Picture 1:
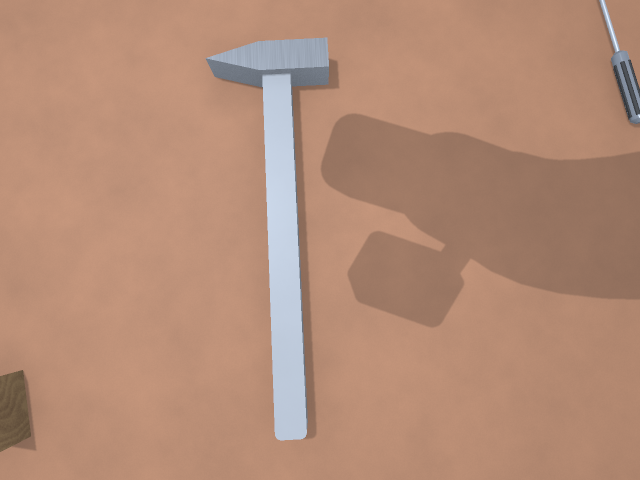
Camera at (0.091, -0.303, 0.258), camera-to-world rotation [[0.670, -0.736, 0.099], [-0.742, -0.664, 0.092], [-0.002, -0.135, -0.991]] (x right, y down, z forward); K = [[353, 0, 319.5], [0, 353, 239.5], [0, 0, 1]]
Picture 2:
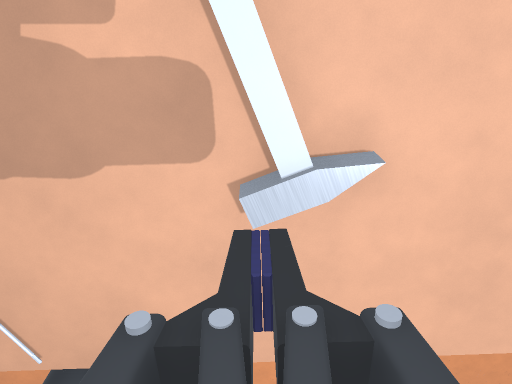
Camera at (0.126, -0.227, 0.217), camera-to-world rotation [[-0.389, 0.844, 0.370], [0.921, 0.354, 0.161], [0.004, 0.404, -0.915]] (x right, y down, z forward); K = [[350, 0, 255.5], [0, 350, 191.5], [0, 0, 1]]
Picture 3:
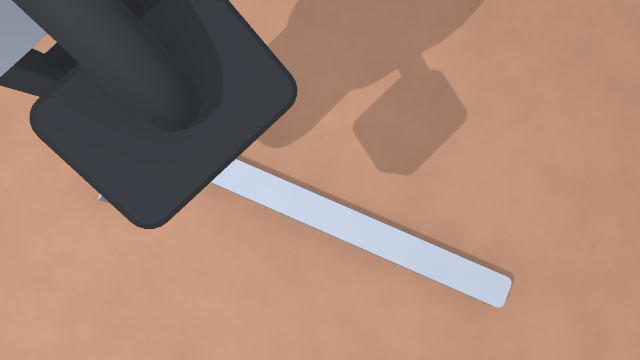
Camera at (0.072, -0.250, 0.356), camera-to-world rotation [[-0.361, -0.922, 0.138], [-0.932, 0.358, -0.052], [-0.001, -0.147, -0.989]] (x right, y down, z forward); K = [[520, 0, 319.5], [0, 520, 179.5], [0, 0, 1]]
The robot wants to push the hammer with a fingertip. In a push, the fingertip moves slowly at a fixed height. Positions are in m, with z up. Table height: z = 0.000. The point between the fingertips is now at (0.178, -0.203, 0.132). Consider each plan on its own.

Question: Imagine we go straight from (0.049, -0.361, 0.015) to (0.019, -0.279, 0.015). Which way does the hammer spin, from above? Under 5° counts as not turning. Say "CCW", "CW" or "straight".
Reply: CW

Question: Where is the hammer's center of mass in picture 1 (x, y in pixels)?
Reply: (281, 91)

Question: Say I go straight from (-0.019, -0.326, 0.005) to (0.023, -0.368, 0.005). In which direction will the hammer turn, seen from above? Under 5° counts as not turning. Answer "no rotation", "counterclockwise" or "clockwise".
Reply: counterclockwise

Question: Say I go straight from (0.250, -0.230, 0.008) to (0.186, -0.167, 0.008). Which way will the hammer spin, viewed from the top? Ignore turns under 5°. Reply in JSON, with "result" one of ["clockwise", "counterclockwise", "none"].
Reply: {"result": "counterclockwise"}

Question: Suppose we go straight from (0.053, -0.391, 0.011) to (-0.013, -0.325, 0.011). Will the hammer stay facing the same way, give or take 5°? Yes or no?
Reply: No

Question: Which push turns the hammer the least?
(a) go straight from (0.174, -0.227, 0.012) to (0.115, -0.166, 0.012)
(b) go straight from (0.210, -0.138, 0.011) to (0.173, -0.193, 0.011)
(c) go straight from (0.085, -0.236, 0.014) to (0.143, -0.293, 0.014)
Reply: (b)
